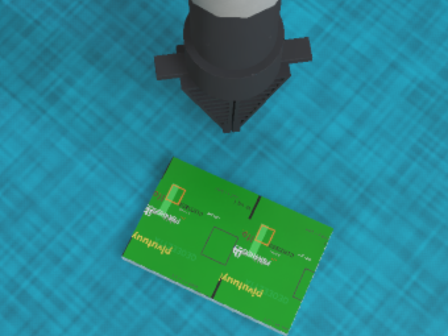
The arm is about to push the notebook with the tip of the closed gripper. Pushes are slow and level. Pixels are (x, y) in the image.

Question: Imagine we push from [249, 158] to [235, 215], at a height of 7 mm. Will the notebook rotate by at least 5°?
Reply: No.
